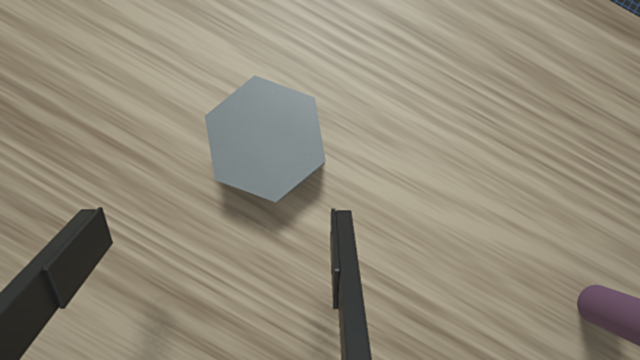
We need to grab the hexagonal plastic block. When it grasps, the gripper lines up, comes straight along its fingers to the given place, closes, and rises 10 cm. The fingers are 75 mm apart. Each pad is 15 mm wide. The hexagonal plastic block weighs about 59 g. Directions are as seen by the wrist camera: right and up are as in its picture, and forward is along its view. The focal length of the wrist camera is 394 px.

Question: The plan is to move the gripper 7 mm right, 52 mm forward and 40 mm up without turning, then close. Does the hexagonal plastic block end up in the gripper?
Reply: Yes.

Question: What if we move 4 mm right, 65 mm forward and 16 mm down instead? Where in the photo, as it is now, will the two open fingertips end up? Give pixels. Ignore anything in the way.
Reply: (185, 242) and (334, 243)

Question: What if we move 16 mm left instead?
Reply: (62, 225) and (284, 226)
